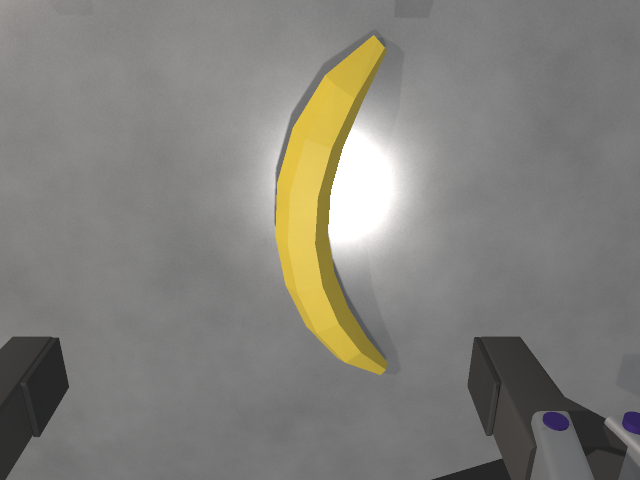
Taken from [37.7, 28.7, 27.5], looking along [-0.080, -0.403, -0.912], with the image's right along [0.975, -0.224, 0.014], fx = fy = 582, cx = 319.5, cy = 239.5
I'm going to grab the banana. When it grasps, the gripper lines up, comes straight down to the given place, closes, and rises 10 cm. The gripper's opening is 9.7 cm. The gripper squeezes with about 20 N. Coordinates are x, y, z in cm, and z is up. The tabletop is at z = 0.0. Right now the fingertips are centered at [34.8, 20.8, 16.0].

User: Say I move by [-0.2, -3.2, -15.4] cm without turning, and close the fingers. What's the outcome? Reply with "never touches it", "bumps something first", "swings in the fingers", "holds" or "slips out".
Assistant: holds

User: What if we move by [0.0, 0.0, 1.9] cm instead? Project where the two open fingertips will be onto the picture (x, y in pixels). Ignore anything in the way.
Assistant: [29, 417] and [492, 415]

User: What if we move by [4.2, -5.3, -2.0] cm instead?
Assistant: [292, 437] and [611, 436]

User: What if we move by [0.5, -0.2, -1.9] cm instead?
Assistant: [114, 321] and [472, 321]
